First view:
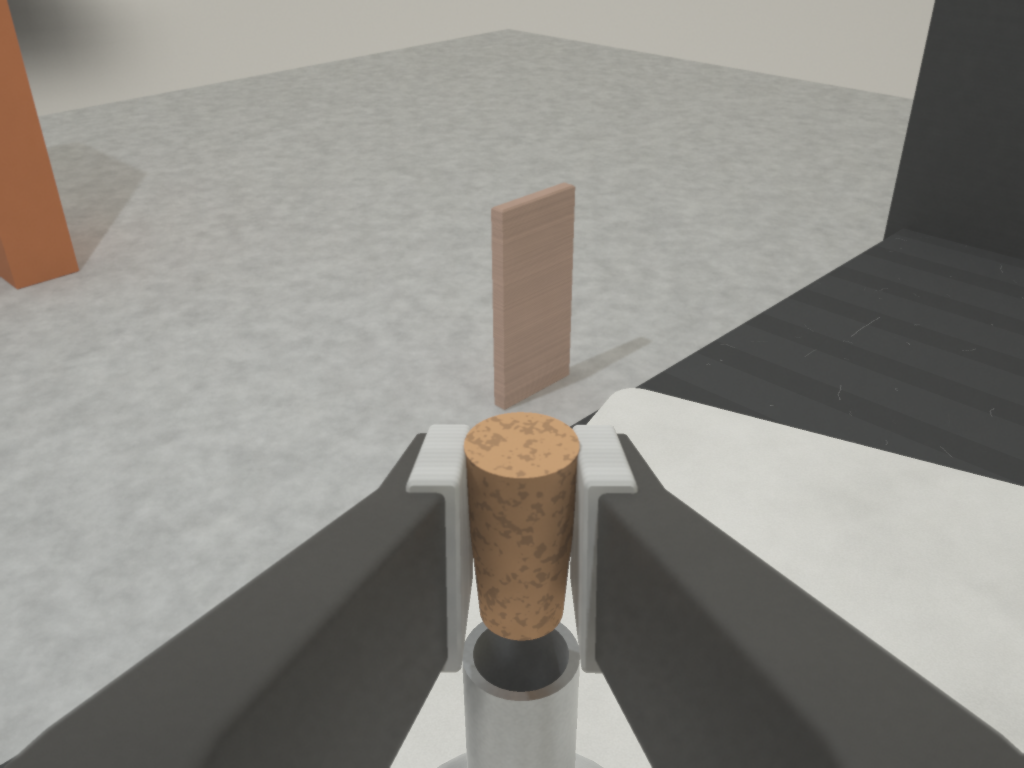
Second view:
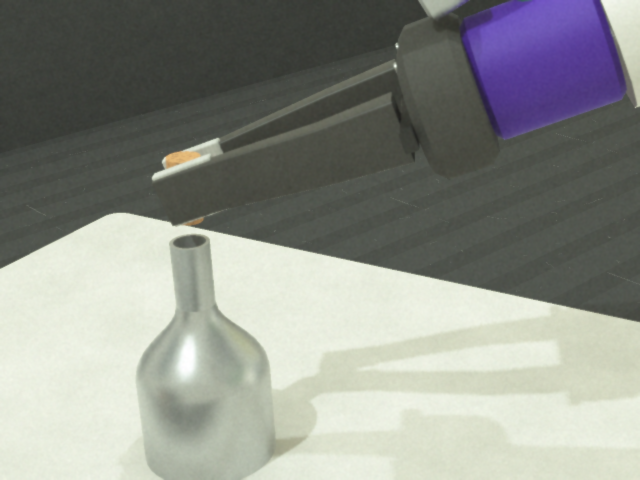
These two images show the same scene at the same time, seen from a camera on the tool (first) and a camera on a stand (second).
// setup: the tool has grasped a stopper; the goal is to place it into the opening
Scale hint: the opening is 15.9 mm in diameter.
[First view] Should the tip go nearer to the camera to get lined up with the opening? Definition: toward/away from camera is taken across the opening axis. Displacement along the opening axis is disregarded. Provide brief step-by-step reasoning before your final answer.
The first view: tip at (521, 608), opening at (521, 653)
The second view: tip at (189, 220), opening at (189, 241)
Let g be the gap along the axis, d the offset away from the first view's camera, and s the offset to the right in the first view
s ≈ 0.1 mm
In the first view it looks 6.7 mm out along the axis: 0.68 g + 0.73 d = 6.7
In the second view it looks 1.0 mm across the axis (right is positive): -0.97 d + 0.23 s = 1.0
Solving: g = 10.9 mm, d = -1.0 mm
Final answer: No
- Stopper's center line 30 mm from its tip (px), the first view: (521, 452)
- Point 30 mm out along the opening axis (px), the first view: (521, 509)
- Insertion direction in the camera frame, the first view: [0.00, 0.86, 0.51]
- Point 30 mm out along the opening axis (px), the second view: (183, 182)
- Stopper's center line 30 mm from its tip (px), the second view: (183, 160)
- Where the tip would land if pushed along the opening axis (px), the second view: (191, 241)
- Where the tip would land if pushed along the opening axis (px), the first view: (521, 658)
